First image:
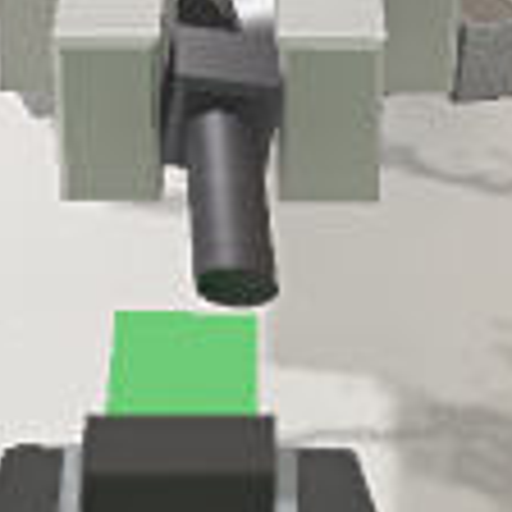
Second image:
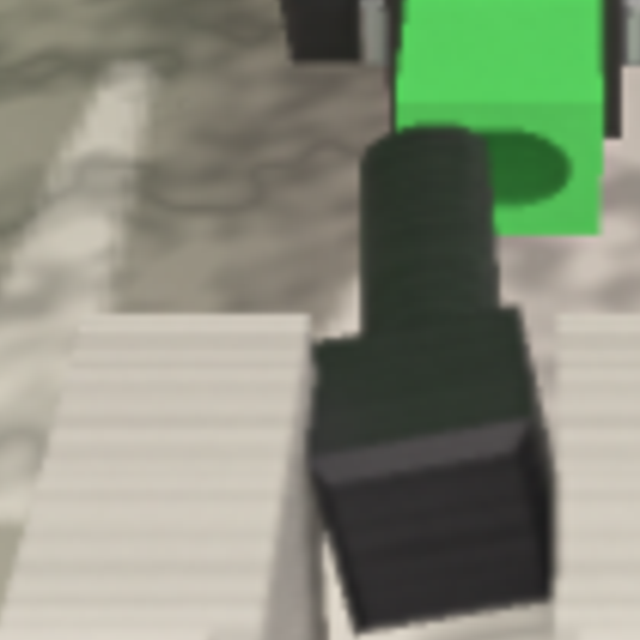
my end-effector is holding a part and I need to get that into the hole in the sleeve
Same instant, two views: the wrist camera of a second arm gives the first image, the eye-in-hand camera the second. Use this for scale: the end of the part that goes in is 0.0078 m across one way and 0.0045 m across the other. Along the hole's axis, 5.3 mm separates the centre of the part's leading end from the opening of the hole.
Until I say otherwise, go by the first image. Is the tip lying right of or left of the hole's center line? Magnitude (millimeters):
Right, 4.2 mm

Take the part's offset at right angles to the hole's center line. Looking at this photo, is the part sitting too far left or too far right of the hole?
It's sitting too far right.

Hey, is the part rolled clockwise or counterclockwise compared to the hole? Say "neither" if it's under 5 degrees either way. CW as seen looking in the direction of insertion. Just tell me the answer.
Counterclockwise

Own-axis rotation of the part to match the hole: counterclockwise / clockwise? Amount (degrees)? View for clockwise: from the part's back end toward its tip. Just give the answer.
Clockwise, 10 degrees

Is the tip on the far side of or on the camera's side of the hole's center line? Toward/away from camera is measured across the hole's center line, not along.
Camera's side

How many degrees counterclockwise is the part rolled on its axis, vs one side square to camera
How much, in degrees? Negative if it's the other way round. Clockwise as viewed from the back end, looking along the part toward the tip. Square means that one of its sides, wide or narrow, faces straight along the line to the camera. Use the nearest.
14

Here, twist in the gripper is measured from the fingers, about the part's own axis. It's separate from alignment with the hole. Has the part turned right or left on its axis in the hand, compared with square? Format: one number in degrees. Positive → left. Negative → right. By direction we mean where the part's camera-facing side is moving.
-10
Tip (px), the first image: (236, 287)
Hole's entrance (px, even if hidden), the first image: (187, 354)
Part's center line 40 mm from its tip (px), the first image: (216, 71)
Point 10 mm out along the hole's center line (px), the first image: (190, 289)
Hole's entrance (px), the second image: (499, 169)
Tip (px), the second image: (424, 157)
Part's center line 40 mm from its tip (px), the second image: (440, 539)
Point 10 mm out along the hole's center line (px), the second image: (496, 248)
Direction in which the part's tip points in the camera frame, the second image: [-0.06, -0.56, 0.83]
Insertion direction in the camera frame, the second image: [0.00, -0.56, 0.83]
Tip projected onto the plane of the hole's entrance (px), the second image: (428, 117)
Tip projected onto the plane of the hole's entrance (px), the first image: (235, 322)

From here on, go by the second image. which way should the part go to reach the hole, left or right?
right

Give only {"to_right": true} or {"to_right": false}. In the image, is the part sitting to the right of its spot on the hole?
{"to_right": false}
